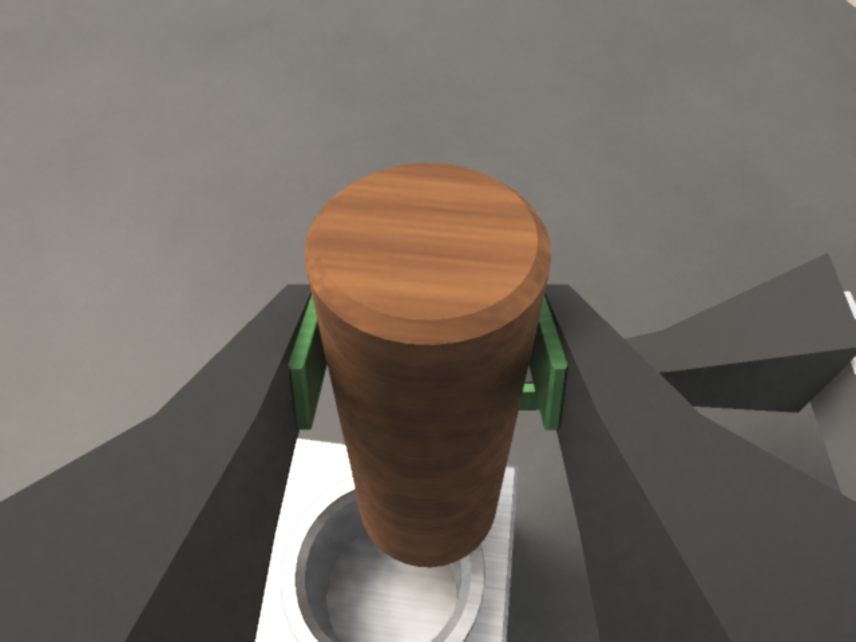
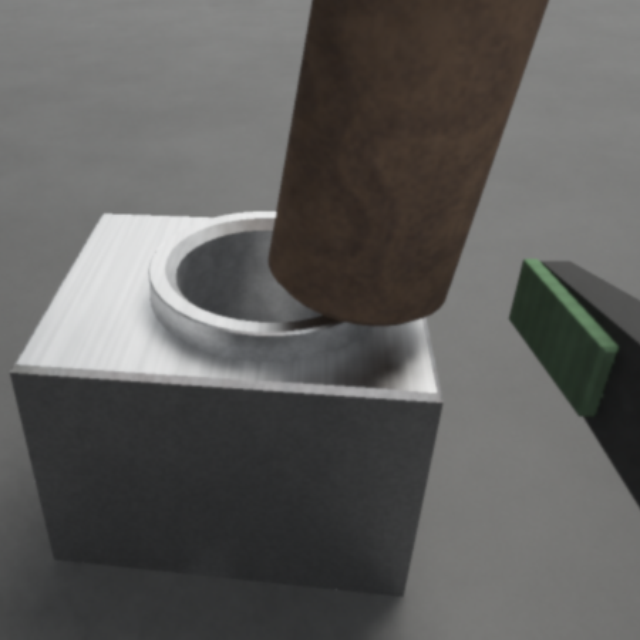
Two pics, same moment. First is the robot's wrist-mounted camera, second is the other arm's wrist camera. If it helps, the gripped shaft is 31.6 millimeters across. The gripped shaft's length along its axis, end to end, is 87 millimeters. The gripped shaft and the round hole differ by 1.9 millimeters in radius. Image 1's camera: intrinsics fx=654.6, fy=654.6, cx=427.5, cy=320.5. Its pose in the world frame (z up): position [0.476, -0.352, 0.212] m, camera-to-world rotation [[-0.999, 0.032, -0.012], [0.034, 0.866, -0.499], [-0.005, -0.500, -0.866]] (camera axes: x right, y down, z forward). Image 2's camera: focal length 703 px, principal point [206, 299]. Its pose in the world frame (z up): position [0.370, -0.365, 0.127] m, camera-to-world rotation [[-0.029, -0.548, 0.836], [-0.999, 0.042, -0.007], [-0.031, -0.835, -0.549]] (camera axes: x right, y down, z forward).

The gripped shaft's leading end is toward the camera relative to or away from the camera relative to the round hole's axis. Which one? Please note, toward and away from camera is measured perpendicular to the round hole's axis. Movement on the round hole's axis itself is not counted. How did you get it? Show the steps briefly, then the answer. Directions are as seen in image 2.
Leading end at [354, 281], round hole at [266, 263]
Gap along the axis ≈ 1.9 mm
Pushed straight in, it lands at [353, 290]
Its miss has a component of 21.7 px toward the camera
Scale that way ≈ 2.79 px/mm
Offset = 21.7 / 2.79 = 7.8 mm
Final answer: toward
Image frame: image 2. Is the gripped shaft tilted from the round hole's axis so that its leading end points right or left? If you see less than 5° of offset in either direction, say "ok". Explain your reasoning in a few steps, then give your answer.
Leading end at [354, 281]
30 mm back along its center line: [395, 118]
If it were straight, that would be at [370, 117]
The difference has a component of 25.3 px right
At about 6.59 px/mm, that's 25.3 / 6.59 = 3.8 mm
Its top leans asin(3.8 / 30) = 7° that way, so its leading end points left
Final answer: left
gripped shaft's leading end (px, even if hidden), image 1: [428, 500]
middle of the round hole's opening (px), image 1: [382, 570]
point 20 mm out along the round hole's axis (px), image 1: [376, 552]
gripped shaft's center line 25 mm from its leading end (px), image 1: [428, 452]
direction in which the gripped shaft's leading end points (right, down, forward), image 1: [0.00, 0.61, 0.79]
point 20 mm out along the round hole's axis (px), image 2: [268, 166]
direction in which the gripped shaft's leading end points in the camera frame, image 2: [-0.10, 0.83, 0.55]
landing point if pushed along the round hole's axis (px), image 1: [428, 502]
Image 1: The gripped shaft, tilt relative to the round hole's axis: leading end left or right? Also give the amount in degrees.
0°
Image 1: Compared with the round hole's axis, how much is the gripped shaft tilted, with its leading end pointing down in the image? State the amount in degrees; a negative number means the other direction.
7
